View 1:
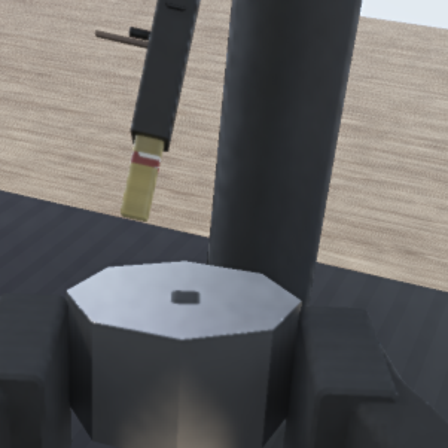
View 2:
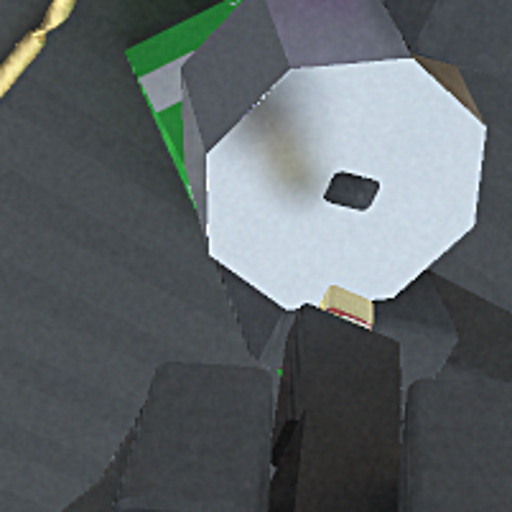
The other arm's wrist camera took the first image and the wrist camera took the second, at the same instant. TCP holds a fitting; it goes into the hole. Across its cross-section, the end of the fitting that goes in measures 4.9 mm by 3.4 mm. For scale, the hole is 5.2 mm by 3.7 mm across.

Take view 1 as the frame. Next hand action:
Tilt the fitting's back end 10° left and 20° to the near side, pivoting on its tip. Move the fitting 6.8 mm right. Then slide it straight in.
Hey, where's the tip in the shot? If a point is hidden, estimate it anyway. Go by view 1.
[134, 217]
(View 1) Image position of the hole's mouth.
[185, 297]
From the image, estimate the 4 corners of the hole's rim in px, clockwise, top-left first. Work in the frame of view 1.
[171, 290], [200, 291], [200, 304], [170, 303]
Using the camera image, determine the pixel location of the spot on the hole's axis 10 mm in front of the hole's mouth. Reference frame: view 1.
[189, 219]
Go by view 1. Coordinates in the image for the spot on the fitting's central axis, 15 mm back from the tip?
[160, 93]
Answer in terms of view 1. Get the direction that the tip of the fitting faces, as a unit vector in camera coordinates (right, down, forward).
[-0.21, 0.97, 0.14]
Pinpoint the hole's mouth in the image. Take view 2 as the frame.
[352, 191]
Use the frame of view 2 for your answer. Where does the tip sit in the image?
[345, 306]
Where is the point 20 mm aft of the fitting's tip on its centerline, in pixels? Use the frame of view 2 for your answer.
[339, 391]
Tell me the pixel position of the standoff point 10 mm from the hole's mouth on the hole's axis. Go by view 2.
[374, 251]
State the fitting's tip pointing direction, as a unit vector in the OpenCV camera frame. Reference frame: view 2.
[0.05, -0.55, 0.84]
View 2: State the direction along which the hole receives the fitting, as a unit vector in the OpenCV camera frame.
[-0.20, -0.75, 0.63]
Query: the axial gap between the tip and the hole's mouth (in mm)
9.9
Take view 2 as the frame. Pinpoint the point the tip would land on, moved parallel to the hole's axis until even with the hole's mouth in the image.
[324, 246]
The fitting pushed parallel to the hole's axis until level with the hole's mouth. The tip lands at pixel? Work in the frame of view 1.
[132, 295]
